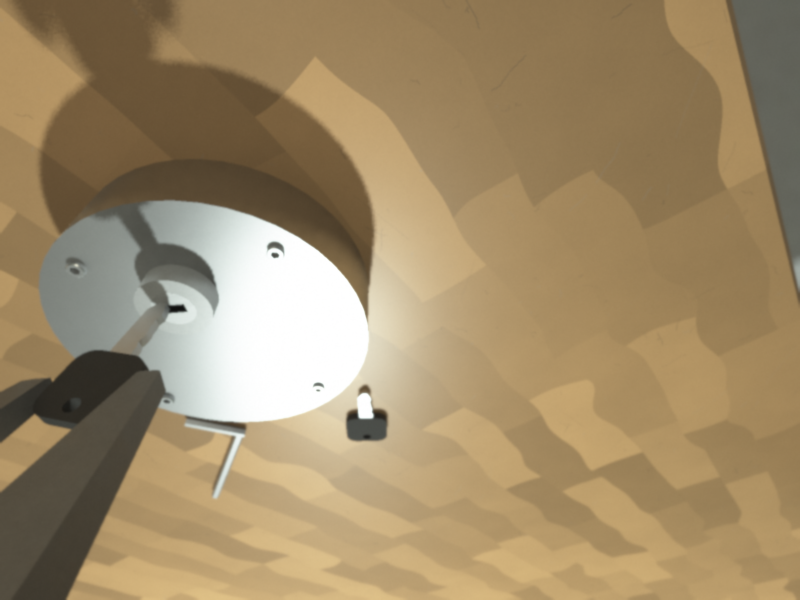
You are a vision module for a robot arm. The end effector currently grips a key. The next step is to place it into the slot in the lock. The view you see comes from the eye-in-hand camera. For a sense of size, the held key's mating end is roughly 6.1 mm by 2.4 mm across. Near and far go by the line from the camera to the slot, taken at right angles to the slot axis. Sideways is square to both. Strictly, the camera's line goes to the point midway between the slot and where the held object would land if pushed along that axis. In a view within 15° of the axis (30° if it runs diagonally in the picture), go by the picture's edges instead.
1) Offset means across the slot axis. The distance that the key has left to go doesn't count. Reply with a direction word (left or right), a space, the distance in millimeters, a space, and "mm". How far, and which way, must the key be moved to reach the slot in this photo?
right 2.4 mm
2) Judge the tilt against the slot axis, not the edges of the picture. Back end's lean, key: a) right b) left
b
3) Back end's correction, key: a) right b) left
a
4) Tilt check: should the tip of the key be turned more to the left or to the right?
left
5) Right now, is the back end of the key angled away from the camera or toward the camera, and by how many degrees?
Away from the camera, 10 degrees
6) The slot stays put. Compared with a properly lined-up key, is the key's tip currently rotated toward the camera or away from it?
The tip is rotated 10° toward the camera.
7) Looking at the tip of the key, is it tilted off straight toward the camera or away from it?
Toward
